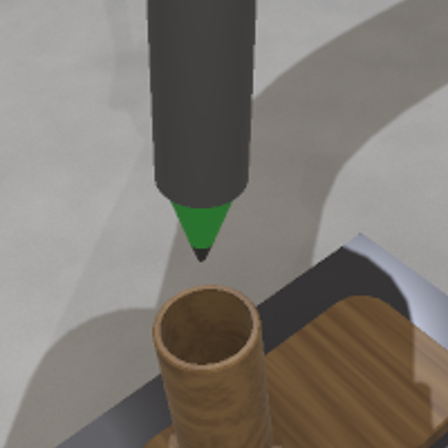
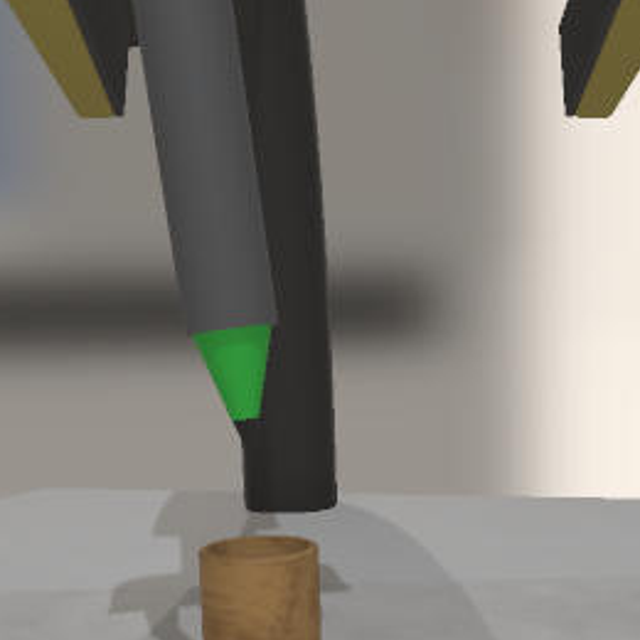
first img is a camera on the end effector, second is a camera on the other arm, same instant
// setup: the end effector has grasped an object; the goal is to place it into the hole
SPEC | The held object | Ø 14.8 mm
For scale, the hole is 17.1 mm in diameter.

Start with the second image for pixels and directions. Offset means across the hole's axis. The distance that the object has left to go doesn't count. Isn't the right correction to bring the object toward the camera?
No

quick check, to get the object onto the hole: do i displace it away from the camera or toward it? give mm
away from the camera, 1.1 mm

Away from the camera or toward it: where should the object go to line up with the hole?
Away from it

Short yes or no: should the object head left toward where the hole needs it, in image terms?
No

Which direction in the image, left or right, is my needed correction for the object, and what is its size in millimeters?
Right, 0.9 mm

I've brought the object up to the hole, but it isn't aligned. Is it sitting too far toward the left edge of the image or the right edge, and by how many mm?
The left edge, 0.9 mm

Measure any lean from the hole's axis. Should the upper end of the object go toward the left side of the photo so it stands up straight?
No

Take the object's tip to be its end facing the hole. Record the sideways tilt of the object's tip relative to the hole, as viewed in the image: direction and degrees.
Right, 6°
